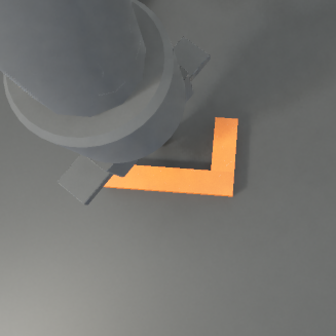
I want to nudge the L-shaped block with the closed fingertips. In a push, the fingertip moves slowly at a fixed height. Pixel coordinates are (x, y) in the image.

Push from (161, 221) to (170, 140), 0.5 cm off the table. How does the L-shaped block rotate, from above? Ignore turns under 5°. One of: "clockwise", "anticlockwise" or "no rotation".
clockwise
